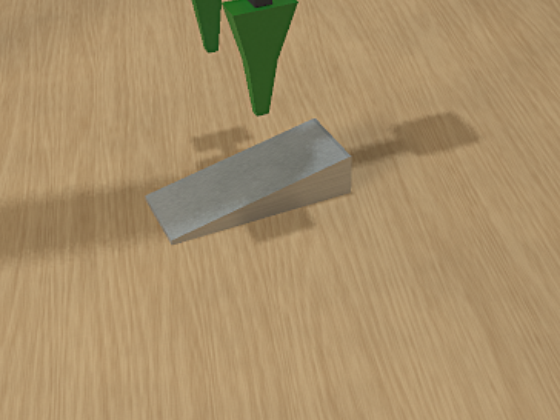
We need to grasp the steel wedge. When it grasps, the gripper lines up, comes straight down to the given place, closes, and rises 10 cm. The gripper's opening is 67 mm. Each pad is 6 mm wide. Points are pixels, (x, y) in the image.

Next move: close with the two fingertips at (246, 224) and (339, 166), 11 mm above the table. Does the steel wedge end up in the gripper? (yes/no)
no
